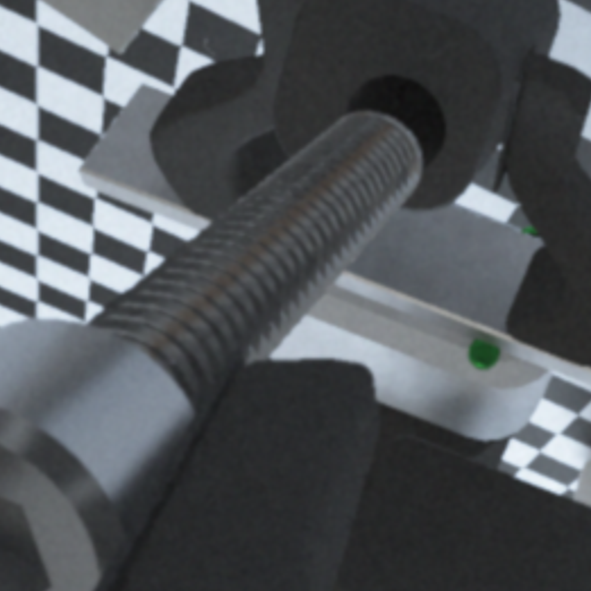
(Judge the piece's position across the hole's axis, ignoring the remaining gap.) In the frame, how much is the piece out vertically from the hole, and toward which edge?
0.6 mm, toward the top edge
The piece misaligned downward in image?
No
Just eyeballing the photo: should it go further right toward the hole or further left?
It should go further left.
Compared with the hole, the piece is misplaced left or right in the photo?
Right
